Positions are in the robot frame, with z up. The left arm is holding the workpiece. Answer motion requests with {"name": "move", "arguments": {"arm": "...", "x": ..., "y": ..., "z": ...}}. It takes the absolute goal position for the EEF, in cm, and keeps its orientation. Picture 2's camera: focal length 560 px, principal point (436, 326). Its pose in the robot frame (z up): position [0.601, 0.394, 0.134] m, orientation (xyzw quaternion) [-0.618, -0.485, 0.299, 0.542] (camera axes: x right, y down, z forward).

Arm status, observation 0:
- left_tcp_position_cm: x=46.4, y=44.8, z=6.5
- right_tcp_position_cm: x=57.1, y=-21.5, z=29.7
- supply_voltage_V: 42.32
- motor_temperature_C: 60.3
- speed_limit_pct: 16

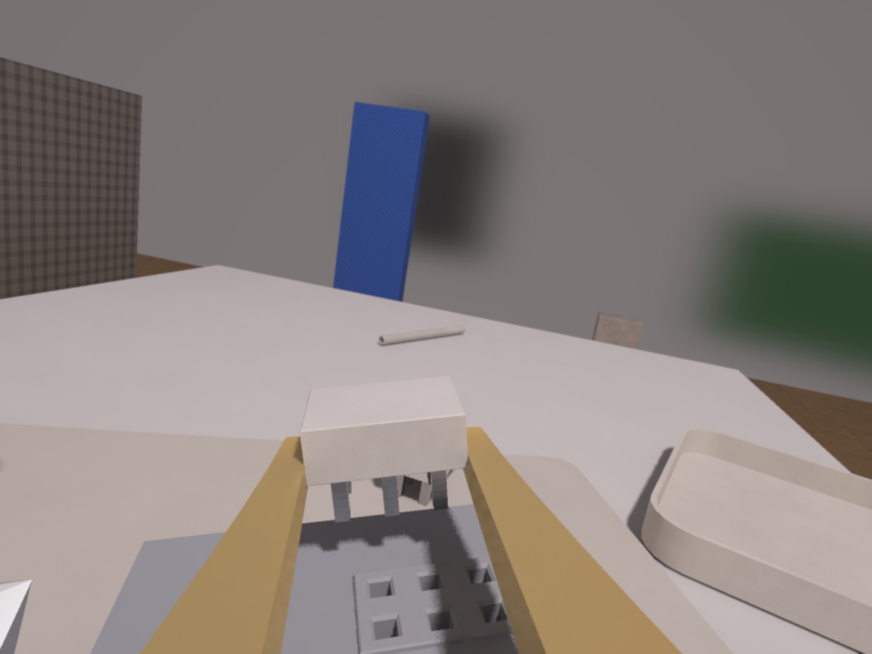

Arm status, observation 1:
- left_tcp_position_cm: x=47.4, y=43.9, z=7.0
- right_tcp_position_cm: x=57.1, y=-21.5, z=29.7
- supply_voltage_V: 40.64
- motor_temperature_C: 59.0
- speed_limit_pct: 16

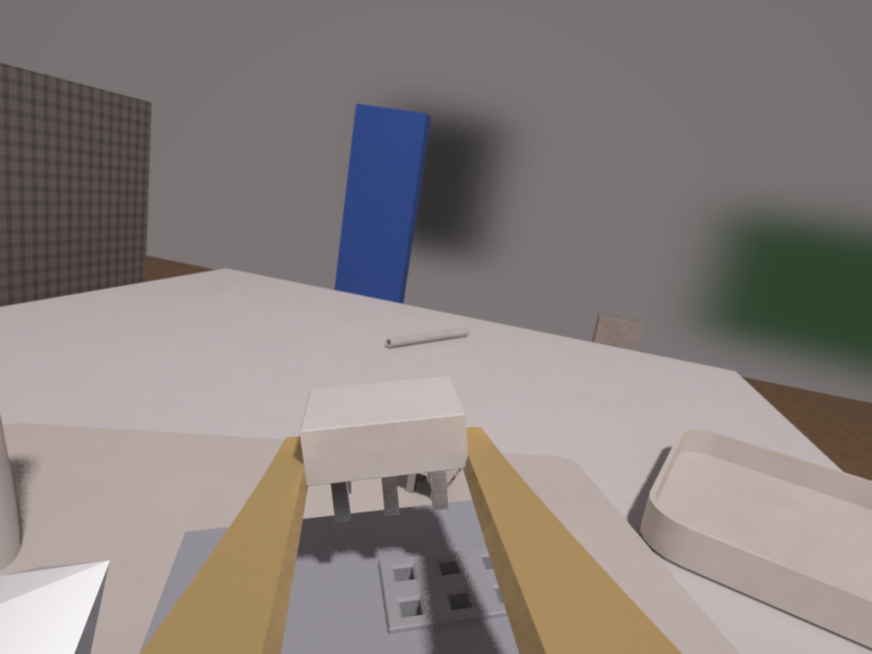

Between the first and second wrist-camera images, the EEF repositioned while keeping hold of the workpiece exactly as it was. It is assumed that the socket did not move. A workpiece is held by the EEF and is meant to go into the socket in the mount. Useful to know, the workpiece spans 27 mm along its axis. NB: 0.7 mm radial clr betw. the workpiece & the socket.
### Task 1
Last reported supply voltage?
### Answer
40.64 V

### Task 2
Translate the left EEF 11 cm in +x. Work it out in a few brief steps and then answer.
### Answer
Now at x=47.4, y=43.9, z=7.0
Move by x=11.0, y=0.0, z=0.0
x: 47.4 + 11.0 = 58.4
y: 43.9 + 0.0 = 43.9
z: 7.0 + 0.0 = 7.0
=> {"name": "move", "arguments": {"arm": "left", "x": 58.4, "y": 43.9, "z": 7.0}}

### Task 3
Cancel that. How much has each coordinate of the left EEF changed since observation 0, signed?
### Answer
x=1.0, y=-0.9, z=0.5

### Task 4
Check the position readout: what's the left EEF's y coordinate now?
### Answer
43.9 cm
